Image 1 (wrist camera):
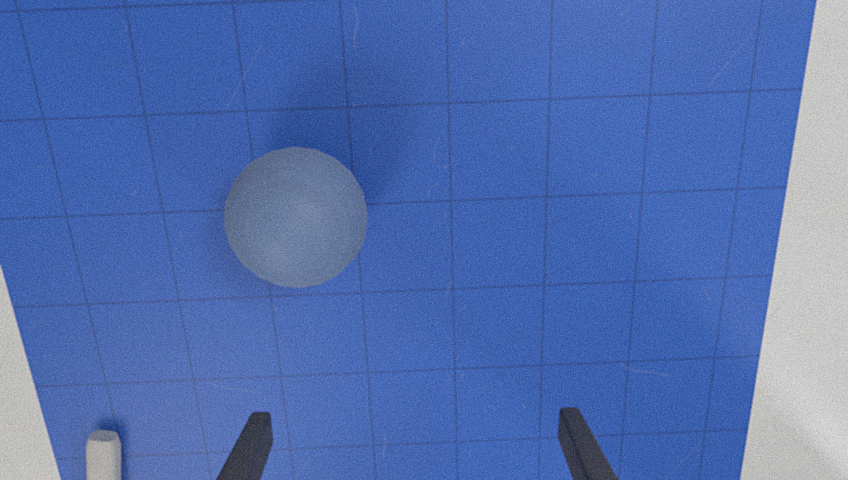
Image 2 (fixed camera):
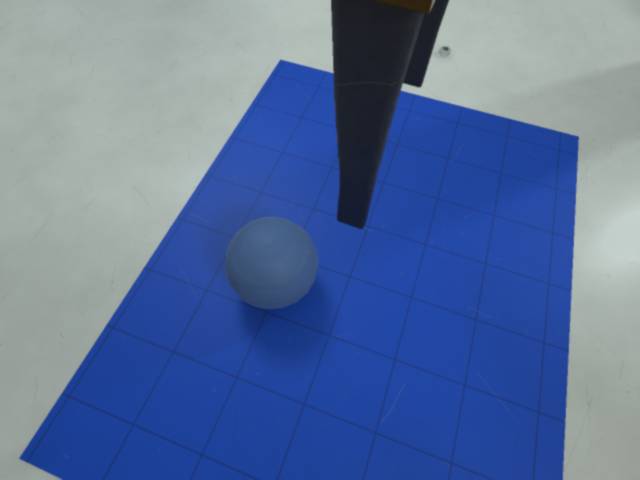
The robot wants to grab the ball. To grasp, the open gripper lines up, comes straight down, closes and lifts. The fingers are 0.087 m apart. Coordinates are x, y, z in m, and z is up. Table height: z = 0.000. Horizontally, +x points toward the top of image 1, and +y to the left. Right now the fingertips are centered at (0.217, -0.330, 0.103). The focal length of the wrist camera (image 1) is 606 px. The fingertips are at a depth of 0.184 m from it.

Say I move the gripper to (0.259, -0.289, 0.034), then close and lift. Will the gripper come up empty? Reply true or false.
false

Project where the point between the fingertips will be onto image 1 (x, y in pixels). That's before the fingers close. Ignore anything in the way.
(307, 226)

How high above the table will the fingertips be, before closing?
0.034 m

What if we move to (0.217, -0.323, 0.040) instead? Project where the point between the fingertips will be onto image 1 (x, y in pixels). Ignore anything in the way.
(396, 329)

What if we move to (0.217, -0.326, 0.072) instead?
(404, 371)

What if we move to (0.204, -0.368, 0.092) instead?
(529, 436)

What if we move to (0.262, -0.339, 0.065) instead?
(439, 244)

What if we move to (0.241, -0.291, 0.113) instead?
(273, 376)

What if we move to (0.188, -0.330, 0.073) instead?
(415, 443)

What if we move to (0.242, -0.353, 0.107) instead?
(494, 358)
